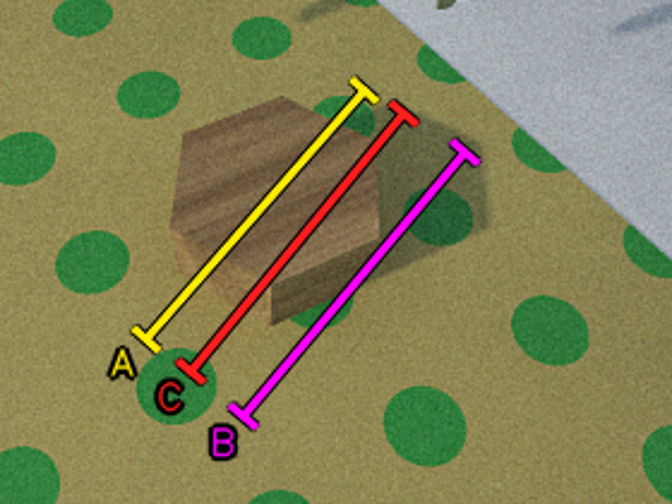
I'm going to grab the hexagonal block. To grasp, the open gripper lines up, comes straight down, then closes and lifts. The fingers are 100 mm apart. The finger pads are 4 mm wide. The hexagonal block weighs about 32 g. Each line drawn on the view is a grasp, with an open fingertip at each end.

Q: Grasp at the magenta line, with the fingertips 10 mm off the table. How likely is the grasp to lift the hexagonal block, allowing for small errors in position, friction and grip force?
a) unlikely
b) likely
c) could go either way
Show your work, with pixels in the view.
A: Open fingertips: (243, 416) and (464, 152)
Way in: clear.
The fingers overlap it by 13 mm from their tips.
They only catch its edge, so the first finger pushes it aside.
Answer: a
